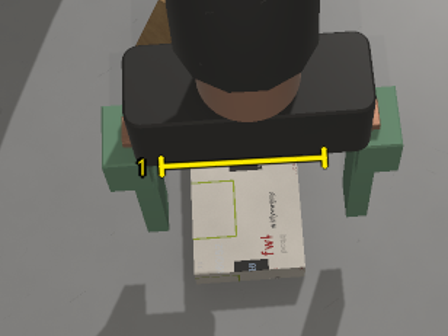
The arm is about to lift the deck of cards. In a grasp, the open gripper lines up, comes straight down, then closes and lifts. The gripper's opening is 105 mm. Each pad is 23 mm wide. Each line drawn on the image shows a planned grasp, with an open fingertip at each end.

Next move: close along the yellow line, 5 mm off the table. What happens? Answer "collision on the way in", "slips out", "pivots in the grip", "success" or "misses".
success
